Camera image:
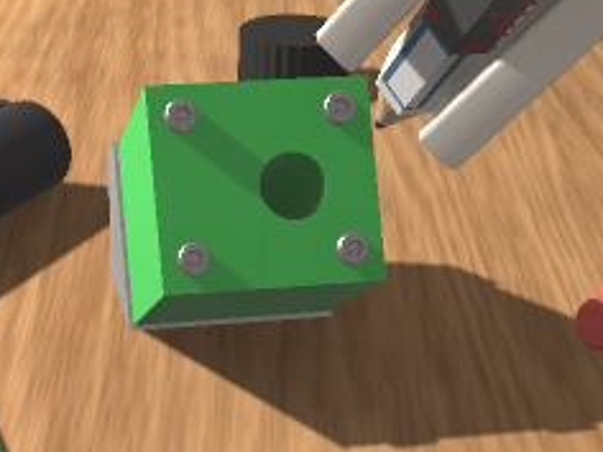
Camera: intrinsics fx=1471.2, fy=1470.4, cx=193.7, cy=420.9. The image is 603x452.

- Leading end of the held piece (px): (378, 125)
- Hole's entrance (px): (293, 185)
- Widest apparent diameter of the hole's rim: 69 px
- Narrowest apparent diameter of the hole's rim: 66 px
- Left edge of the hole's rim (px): (259, 184)
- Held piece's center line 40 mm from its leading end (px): (455, 29)
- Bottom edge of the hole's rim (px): (293, 219)
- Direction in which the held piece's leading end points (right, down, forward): [-0.11, 0.09, 0.99]
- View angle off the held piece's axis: 21 degrees
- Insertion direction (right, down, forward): [-0.15, 0.05, 0.99]
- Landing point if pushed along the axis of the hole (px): (328, 170)
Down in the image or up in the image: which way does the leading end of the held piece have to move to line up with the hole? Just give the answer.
Down
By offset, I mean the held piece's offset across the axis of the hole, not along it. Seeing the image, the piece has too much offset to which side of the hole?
The right
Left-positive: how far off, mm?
-6.0 mm
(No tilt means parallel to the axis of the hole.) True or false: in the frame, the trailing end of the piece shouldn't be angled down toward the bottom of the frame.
False
